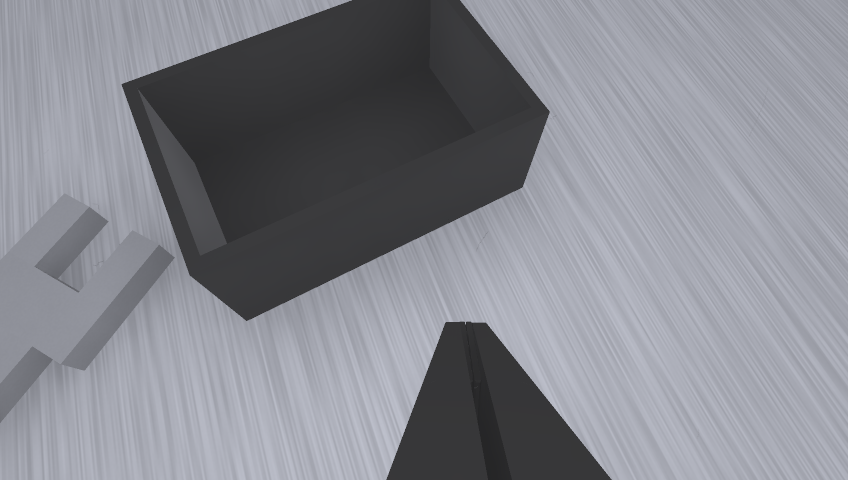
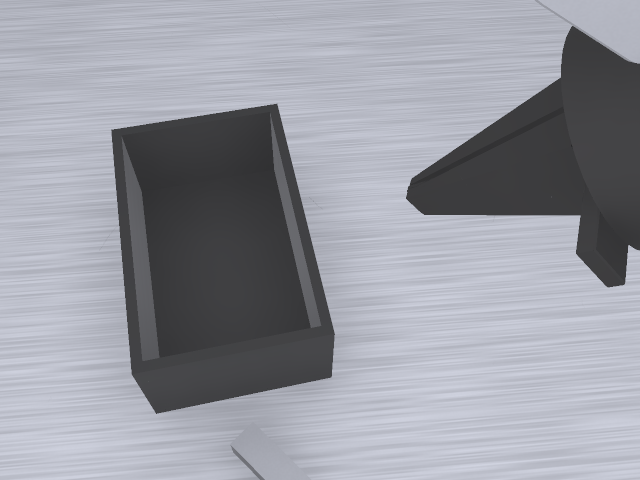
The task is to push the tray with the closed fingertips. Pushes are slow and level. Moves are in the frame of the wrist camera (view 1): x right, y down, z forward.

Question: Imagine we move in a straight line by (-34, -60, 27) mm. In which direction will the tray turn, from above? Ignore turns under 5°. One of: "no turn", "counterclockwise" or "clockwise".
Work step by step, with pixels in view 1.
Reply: The push goes from (464, 341) to (346, 129).
In view 1, it goes mostly up.
The center of mass is at (345, 149). Projected to the push's height, it's at (335, 110).
The push's line passes through the center of mass.
Pushing up, through the center of mass, slides it with almost no turn.
Answer: no turn

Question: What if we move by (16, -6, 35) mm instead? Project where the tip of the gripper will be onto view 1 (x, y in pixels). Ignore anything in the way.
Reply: (505, 300)

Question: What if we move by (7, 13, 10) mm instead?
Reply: (486, 382)

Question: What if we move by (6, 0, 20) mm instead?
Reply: (477, 327)
